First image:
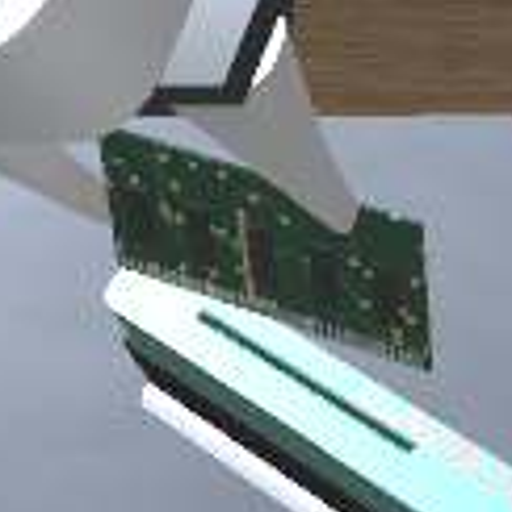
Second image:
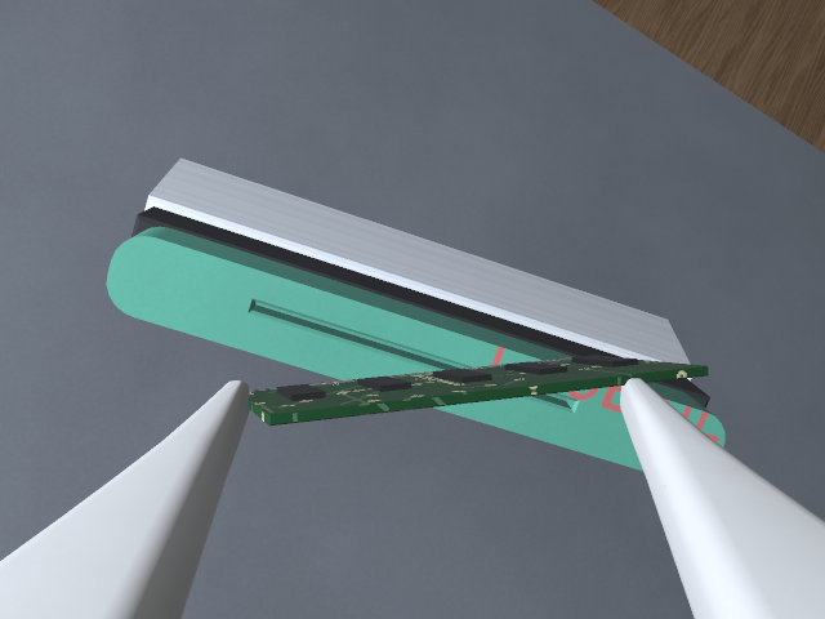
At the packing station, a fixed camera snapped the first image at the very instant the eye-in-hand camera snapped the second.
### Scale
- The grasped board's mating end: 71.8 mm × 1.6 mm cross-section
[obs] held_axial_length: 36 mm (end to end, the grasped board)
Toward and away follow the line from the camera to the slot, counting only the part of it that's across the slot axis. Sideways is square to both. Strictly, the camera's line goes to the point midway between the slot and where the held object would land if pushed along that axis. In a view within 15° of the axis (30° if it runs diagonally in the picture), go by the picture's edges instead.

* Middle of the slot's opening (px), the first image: (301, 378)
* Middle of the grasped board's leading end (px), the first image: (271, 316)
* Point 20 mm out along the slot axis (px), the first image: (259, 313)
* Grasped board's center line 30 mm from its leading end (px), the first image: (257, 198)
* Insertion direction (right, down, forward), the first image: [0.41, 0.69, 0.60]
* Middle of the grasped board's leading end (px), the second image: (428, 376)
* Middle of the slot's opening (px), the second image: (418, 357)
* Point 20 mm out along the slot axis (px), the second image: (426, 388)
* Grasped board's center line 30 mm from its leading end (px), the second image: (491, 389)
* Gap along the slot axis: 17.4 mm
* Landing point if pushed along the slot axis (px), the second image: (421, 350)
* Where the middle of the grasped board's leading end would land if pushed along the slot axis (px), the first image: (307, 373)

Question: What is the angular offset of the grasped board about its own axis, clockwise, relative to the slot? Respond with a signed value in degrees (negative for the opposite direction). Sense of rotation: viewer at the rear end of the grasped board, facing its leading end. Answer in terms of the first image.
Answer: -20

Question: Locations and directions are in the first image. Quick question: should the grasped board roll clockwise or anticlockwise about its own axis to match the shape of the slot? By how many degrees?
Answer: Clockwise, 20°

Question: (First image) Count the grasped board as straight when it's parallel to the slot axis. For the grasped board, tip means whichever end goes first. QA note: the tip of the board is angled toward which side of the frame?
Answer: Left

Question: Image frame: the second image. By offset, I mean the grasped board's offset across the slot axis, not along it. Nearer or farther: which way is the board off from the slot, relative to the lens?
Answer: Nearer
